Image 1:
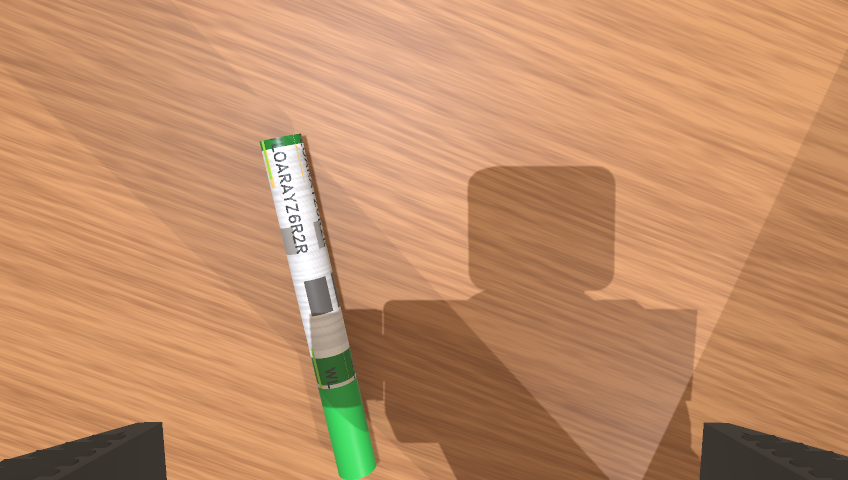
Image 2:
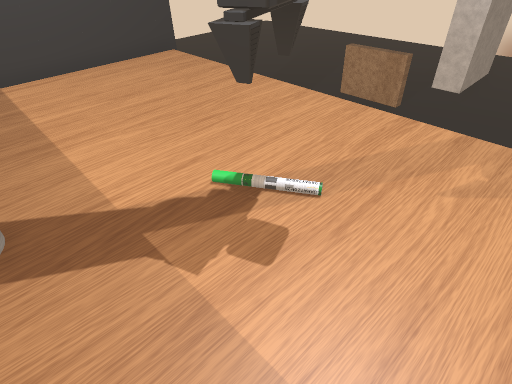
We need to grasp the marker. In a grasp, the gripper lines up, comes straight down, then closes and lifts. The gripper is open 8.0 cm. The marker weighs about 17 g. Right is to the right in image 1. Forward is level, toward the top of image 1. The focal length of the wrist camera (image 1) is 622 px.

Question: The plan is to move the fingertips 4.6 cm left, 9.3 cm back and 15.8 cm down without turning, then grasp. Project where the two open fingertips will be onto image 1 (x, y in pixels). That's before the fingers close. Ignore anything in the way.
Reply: (229, 470) and (417, 470)

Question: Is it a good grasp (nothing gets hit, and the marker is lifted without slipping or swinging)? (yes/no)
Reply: yes

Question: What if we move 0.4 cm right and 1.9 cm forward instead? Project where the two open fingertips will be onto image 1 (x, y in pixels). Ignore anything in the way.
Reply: (182, 334) and (737, 334)

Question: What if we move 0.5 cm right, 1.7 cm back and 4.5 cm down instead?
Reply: (277, 426) and (633, 426)

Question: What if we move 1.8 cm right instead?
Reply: (284, 457) and (823, 458)

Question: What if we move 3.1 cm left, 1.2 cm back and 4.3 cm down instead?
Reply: (114, 405) and (473, 405)

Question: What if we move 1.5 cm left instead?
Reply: (65, 456) and (599, 457)
